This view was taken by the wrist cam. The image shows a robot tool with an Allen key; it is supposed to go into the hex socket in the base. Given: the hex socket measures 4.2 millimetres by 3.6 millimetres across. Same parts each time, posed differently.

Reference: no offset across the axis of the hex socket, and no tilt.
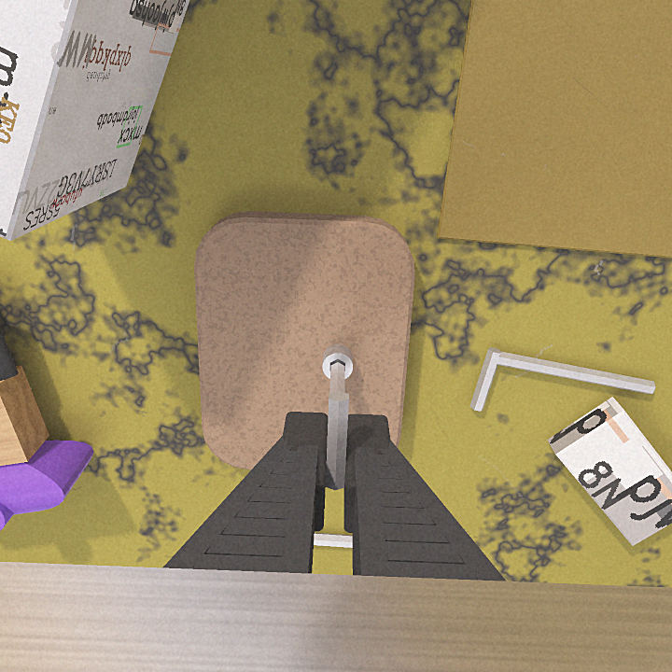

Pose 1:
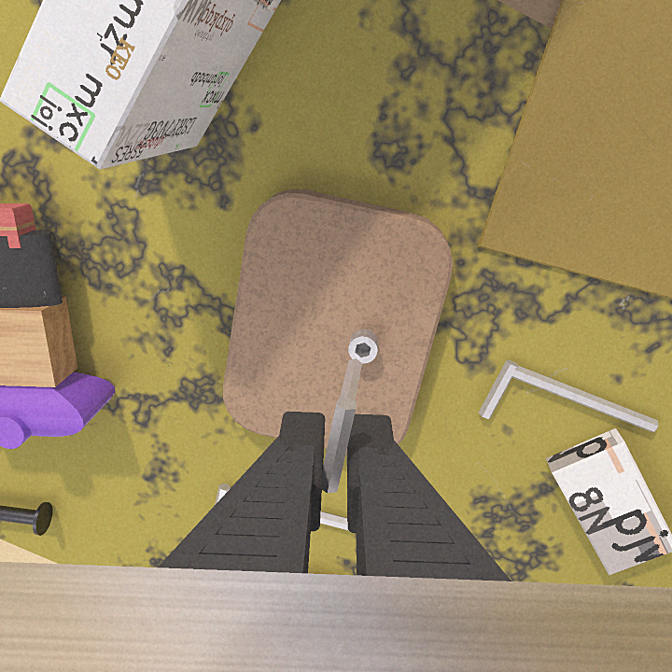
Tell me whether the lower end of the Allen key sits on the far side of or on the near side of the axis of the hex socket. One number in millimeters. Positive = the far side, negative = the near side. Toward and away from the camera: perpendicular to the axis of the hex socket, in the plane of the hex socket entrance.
0.0

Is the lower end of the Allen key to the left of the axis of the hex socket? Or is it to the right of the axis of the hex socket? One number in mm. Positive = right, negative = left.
-1.4

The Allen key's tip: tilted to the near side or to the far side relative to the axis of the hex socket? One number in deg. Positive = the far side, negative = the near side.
-4

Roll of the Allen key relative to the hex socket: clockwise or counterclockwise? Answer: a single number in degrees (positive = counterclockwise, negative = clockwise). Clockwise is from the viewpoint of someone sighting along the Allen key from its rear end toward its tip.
1

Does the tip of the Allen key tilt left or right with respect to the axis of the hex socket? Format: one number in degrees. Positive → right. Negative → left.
2

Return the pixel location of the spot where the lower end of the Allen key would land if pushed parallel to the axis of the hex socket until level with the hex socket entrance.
[357, 349]

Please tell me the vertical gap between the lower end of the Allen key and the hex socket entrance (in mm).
9.9 mm
